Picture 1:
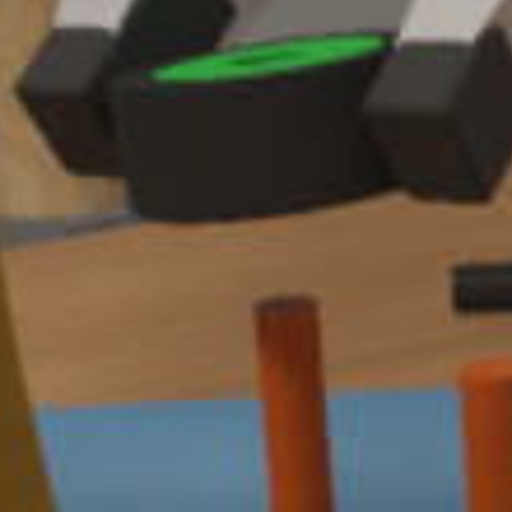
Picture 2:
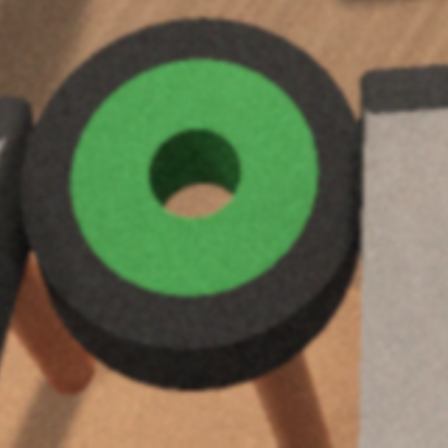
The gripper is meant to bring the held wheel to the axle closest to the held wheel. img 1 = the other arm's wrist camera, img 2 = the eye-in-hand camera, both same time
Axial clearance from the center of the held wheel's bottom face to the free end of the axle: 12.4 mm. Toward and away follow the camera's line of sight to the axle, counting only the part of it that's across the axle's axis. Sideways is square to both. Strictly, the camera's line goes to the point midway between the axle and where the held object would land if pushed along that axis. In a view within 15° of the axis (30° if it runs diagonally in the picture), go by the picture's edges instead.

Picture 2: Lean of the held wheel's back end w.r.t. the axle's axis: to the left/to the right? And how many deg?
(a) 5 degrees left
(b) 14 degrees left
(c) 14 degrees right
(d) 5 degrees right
d
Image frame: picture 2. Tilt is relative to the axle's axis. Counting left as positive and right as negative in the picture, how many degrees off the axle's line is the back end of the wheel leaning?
-5°
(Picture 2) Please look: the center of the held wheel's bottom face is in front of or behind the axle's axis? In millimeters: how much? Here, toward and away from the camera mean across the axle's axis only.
3.6 mm behind
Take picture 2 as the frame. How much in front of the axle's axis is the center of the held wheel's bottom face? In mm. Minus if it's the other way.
-3.6
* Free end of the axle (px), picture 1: (285, 303)
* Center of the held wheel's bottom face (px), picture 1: (289, 190)
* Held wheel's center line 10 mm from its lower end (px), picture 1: (273, 88)
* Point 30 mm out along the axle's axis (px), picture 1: (260, 3)
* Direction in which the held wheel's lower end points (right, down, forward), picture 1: [0.14, 0.97, 0.20]
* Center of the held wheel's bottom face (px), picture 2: (201, 226)
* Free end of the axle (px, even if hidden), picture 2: (253, 296)
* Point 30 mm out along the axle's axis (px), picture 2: (212, 176)
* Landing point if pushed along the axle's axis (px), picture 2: (219, 272)
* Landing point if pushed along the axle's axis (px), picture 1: (300, 313)
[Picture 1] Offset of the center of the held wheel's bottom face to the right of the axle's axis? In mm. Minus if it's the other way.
1.3
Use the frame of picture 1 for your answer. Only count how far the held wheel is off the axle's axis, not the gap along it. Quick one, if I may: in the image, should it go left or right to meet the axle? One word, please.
left
